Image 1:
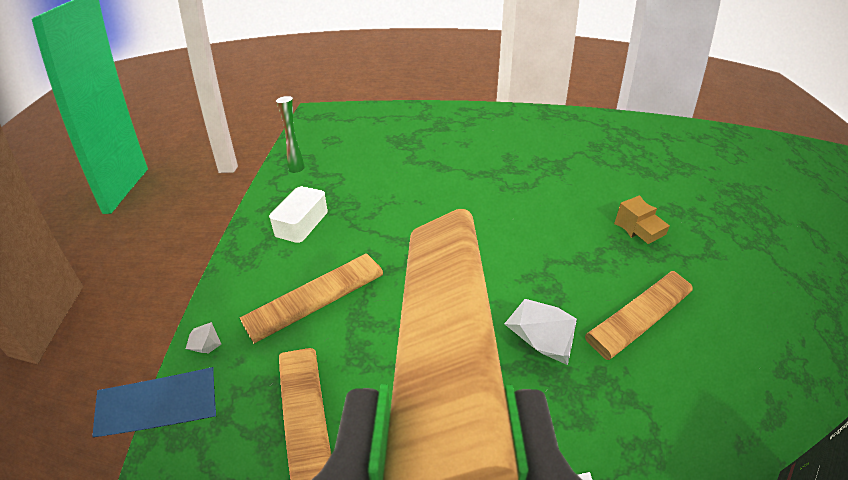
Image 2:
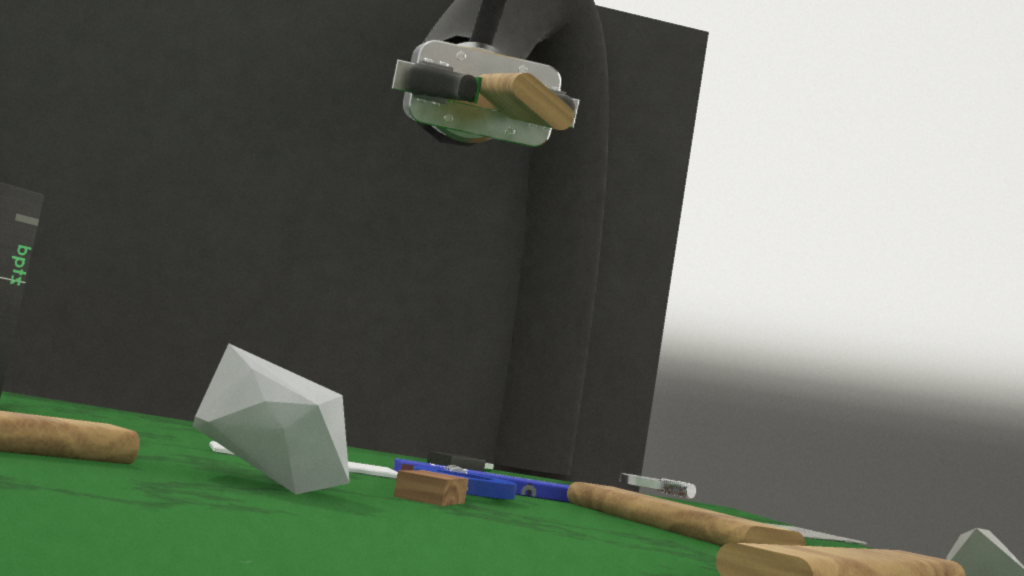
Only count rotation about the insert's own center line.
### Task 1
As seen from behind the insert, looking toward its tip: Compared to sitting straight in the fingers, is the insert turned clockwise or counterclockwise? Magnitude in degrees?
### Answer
28 degrees counterclockwise
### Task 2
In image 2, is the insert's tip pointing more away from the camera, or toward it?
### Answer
Toward
